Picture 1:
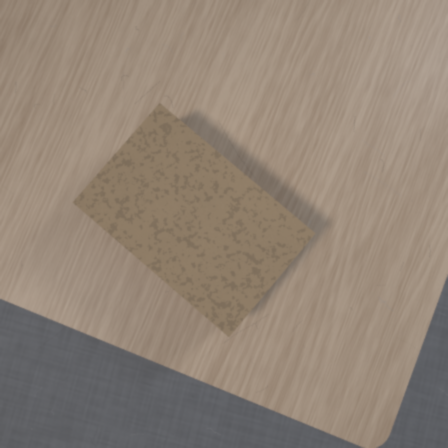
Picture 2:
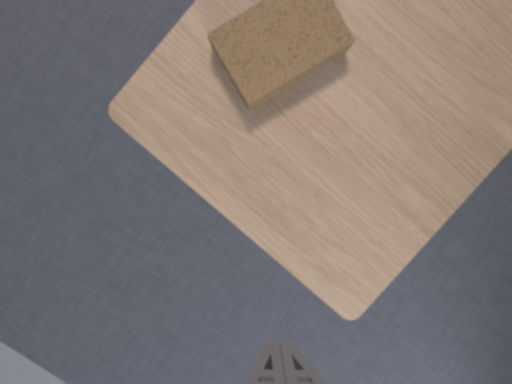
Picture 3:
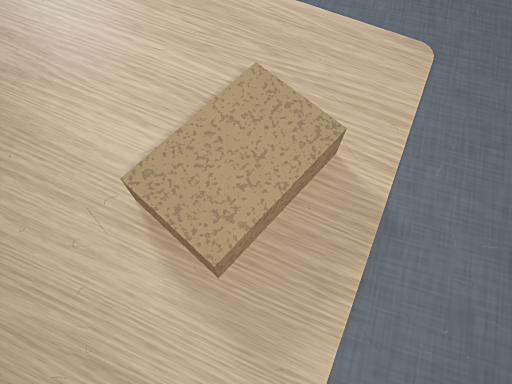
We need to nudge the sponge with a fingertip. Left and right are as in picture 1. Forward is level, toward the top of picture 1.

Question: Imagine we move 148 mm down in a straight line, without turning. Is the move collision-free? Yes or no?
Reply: Yes
